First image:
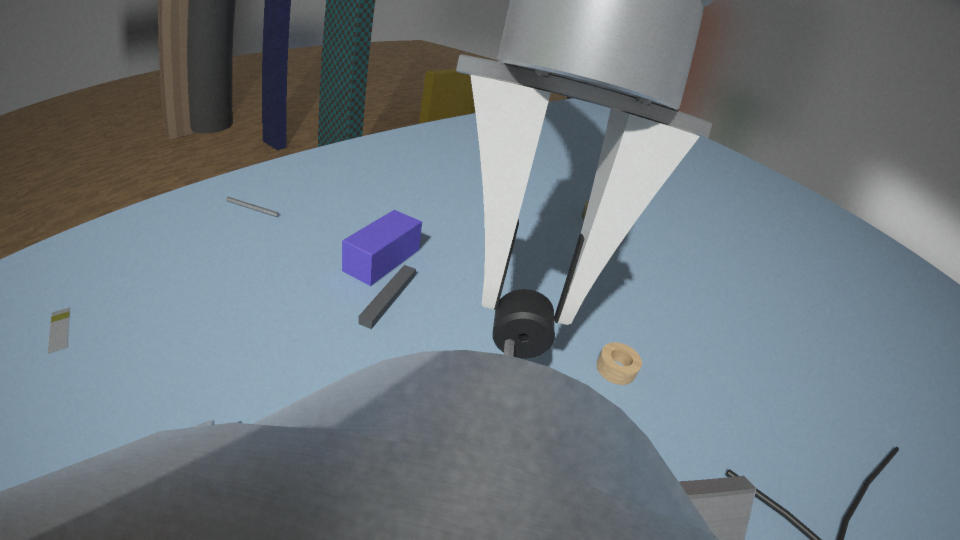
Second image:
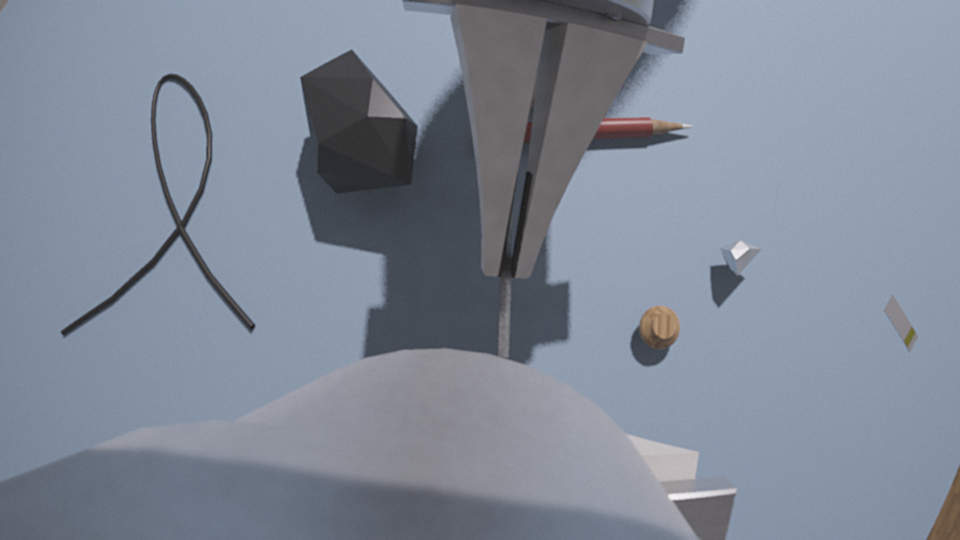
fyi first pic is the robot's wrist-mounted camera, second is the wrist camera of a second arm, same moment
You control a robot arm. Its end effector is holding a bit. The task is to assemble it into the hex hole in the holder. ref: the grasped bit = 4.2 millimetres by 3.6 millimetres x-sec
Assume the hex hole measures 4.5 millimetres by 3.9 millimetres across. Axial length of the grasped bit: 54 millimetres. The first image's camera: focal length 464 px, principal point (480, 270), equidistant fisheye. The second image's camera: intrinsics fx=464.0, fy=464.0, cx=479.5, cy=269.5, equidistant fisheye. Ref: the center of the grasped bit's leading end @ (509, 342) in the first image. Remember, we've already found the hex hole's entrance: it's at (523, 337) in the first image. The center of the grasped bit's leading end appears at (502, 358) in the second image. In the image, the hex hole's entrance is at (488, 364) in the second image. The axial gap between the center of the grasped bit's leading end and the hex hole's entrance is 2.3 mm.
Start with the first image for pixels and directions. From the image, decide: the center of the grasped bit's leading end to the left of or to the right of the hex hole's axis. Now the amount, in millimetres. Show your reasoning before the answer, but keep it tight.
Tip at (509, 342), hex hole at (523, 337)
Gap along the axis ≈ 2.3 mm
Pushed straight in, it lands at (510, 338)
Its miss has a component of 13.2 px to the left
Scale that way ≈ 2.61 px/mm
Offset = 13.2 / 2.61 = 5.1 mm
So: left, 5.1 mm
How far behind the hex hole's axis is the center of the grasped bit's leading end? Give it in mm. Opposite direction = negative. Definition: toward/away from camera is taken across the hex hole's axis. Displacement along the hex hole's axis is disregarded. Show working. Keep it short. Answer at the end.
The first image: tip at (509, 342), hex hole at (523, 337)
The second image: tip at (502, 358), hex hole at (488, 364)
Let g be the gap along the axis, d the offset away from the first image's camera, and s the offset to the right in the first image
s ≈ -5.0 mm
In the first image it looks 2.0 mm out along the axis: 0.67 g + 0.74 d + 0.02 s = 2.0
In the second image it looks 2.3 mm out along the axis: 1.0 g = 2.3
Solving: g = 2.3 mm, d = 0.8 mm
So: 0.8
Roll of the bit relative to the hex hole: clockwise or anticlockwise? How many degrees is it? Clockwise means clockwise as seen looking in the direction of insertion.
Hard to tell from this view: somewhere between 4° anticlockwise and 34° anticlockwise. I'd look again from closer, or from another side.
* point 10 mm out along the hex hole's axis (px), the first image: (522, 356)
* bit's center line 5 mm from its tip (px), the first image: (508, 351)
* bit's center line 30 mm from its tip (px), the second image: (505, 272)
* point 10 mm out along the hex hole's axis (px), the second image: (489, 335)
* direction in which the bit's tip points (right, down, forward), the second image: [-0.04, 0.98, -0.20]
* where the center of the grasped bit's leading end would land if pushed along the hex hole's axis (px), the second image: (502, 364)
